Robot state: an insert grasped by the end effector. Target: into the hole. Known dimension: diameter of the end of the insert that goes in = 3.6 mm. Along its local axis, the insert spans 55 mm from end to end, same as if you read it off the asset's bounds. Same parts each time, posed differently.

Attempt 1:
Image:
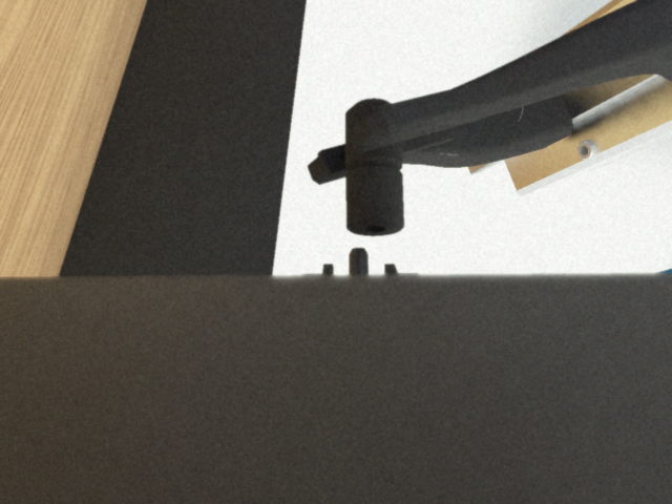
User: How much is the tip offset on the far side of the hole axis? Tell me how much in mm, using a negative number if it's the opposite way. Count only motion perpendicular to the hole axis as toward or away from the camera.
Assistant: +0.9
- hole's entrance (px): (375, 229)
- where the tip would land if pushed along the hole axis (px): (358, 231)

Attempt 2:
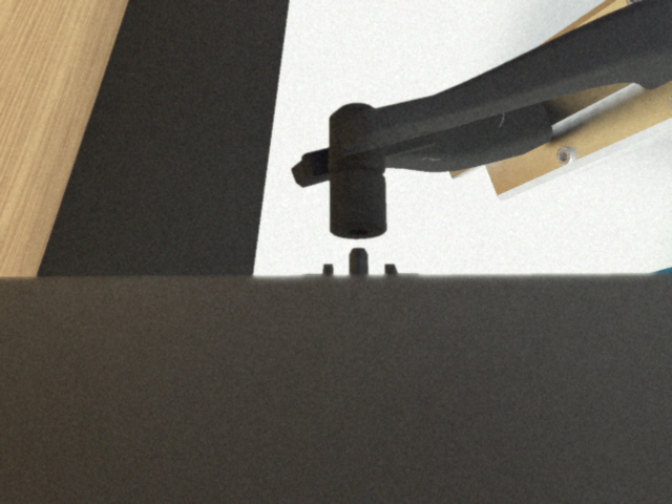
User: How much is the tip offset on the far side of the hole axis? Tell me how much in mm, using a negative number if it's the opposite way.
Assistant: 0.0
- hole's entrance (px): (358, 232)
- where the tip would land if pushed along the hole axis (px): (358, 232)

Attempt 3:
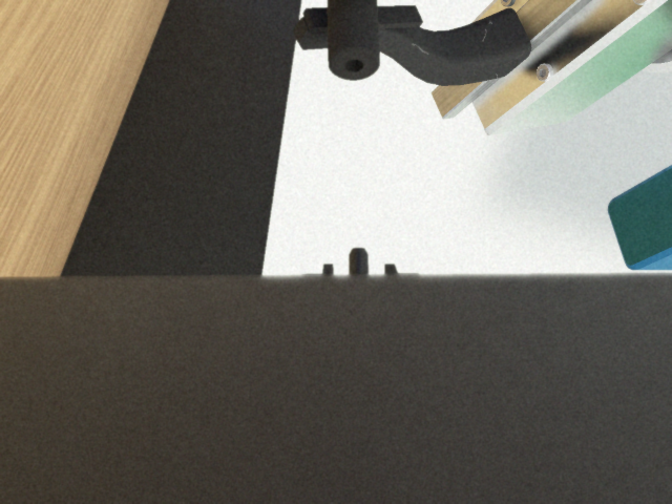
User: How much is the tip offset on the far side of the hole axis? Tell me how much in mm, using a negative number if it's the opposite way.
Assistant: +1.1
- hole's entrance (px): (354, 65)
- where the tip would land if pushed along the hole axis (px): (353, 69)

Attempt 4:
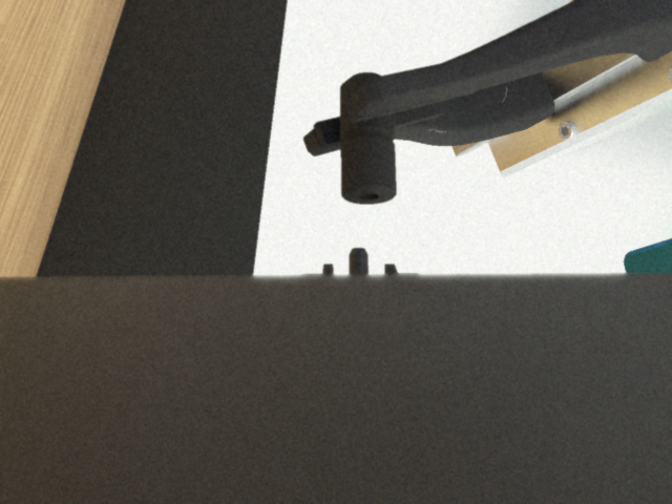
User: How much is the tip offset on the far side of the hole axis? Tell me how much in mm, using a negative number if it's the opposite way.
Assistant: -3.2
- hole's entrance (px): (369, 196)
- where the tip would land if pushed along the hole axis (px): (357, 191)

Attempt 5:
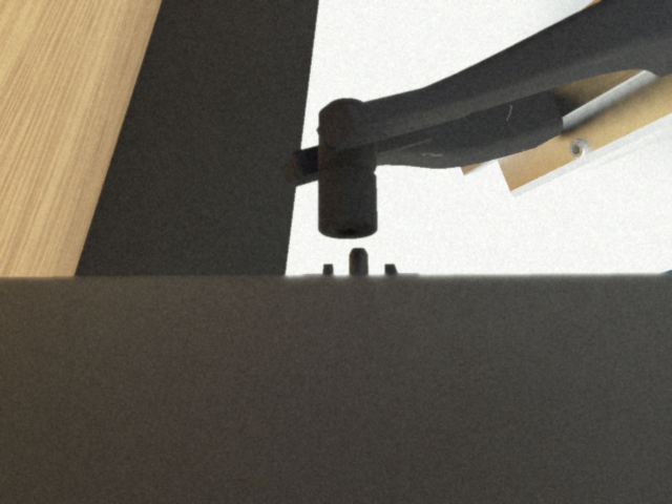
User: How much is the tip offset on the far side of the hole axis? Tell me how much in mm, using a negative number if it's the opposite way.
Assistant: +4.1
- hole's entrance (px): (347, 232)
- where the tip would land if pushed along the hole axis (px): (358, 238)

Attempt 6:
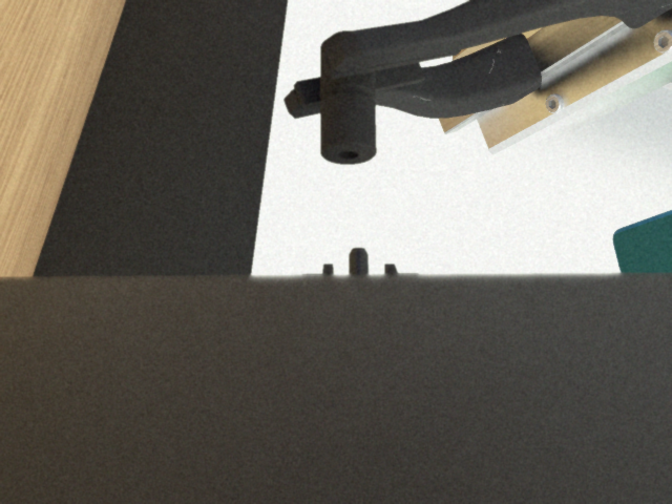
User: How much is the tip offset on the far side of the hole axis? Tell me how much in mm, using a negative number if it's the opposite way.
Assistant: +0.1
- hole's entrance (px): (348, 155)
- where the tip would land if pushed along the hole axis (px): (357, 155)

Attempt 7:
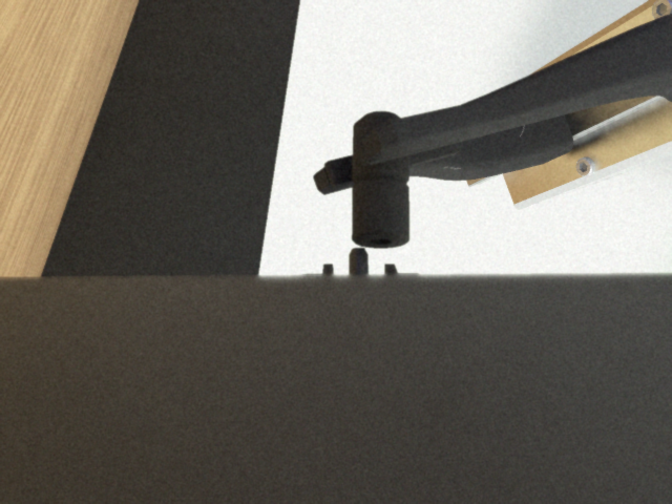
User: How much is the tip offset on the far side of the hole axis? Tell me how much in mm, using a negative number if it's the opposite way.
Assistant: +0.3
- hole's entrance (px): (380, 241)
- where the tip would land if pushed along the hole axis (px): (358, 242)

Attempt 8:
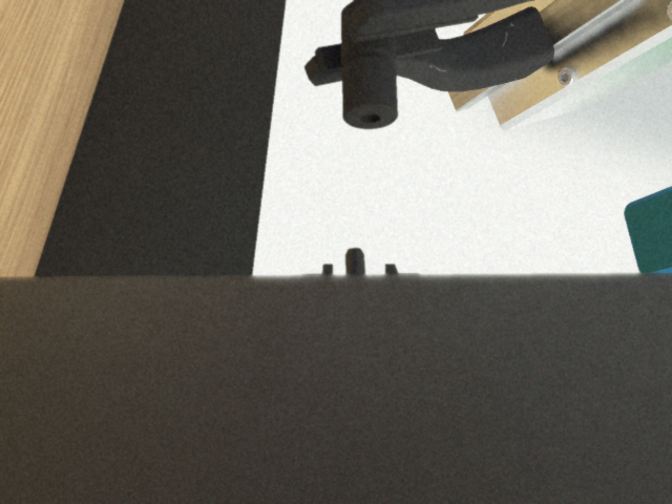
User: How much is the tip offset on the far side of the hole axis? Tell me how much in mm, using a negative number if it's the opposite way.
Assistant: -0.2
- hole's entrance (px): (370, 118)
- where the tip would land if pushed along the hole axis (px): (351, 118)
